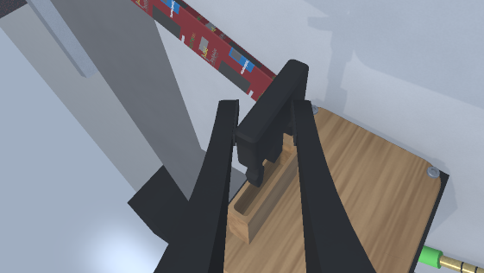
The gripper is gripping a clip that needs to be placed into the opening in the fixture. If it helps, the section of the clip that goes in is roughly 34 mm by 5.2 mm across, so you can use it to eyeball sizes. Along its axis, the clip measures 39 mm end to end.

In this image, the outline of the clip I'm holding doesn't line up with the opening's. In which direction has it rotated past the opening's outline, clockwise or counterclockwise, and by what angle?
Counterclockwise, 3°.

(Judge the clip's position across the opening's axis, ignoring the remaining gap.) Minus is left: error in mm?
2.5 mm

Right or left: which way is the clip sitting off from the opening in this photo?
right

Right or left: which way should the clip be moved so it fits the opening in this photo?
left

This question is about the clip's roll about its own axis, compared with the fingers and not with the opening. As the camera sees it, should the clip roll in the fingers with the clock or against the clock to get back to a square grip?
against the clock

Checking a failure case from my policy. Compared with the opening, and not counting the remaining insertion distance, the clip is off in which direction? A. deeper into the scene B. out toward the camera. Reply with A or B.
A

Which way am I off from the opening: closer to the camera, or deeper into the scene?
Deeper into the scene.

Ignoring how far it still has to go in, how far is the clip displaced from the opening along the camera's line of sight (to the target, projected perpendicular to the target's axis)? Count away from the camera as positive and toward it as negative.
+9.1 mm
